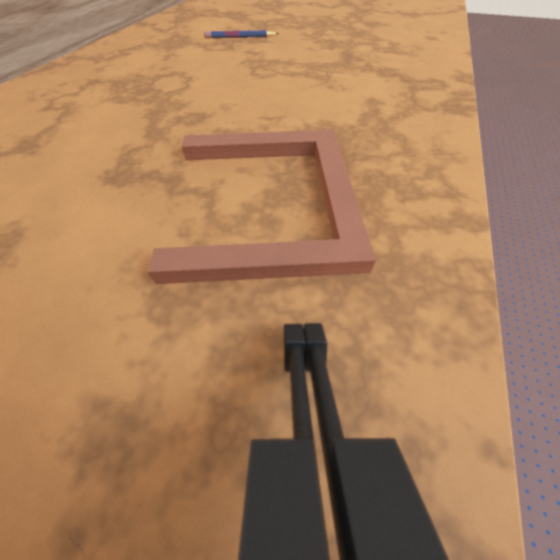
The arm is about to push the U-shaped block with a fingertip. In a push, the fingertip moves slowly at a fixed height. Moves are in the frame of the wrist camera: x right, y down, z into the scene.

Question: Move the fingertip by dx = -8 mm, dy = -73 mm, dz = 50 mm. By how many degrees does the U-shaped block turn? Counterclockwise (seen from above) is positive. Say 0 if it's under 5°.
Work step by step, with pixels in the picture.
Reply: The push goes from [302, 337] to [284, 210].
In the picture, it goes mostly up.
The center of mass is at [284, 191].
The push's line passes through the center of mass.
Pushing up, through the center of mass, slides it with almost no turn.
Answer: 0

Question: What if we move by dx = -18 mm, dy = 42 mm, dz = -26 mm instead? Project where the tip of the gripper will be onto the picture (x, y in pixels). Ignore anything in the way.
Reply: [262, 461]

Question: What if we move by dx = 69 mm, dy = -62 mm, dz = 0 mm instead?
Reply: [448, 205]
